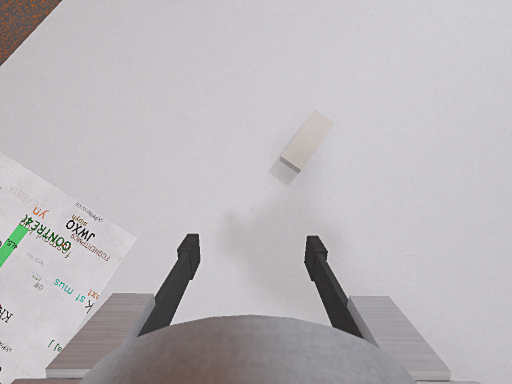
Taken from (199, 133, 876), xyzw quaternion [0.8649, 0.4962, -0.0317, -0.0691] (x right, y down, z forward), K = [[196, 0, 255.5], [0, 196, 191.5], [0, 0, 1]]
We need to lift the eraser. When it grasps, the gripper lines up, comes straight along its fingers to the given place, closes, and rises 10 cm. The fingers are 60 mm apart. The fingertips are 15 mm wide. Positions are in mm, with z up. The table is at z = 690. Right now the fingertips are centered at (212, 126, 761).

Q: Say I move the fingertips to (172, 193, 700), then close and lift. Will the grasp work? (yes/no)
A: no

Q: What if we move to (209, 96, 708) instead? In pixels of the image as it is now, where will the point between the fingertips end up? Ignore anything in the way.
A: (220, 255)
